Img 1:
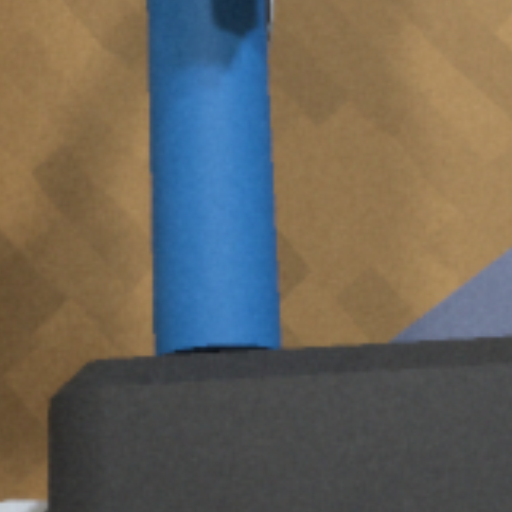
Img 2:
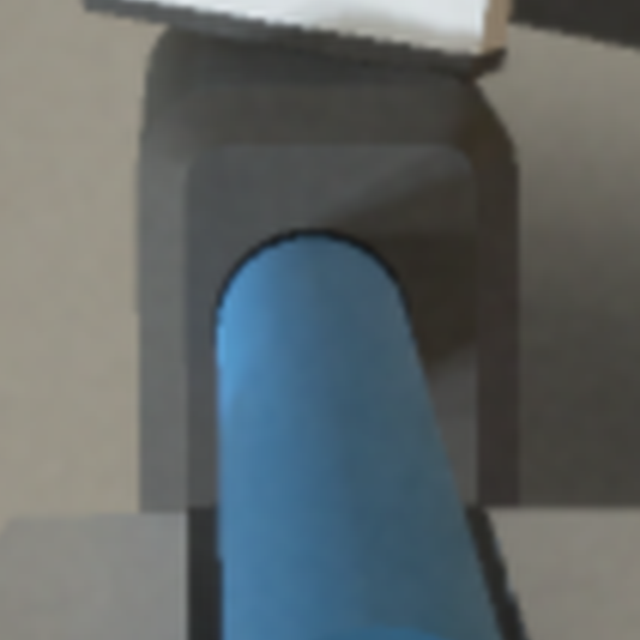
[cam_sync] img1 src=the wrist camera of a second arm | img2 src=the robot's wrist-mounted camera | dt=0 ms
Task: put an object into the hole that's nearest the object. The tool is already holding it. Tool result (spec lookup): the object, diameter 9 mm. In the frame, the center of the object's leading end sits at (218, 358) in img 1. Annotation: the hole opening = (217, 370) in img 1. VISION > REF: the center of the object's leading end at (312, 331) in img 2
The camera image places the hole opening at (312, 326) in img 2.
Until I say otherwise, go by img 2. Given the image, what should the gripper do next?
It's lined up and straight, so slide it straight in.
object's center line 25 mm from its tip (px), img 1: (207, 35)
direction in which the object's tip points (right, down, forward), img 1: [0.08, 0.94, -0.34]
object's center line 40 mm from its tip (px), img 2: (353, 601)
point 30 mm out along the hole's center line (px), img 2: (345, 511)
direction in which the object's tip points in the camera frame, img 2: [0.00, -0.05, 1.00]
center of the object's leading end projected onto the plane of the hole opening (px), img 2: (311, 327)
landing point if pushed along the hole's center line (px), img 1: (218, 370)
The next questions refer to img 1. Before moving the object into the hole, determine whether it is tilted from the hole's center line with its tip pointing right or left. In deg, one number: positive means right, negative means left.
0
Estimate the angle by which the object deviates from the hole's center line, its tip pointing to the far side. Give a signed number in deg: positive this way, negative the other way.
0
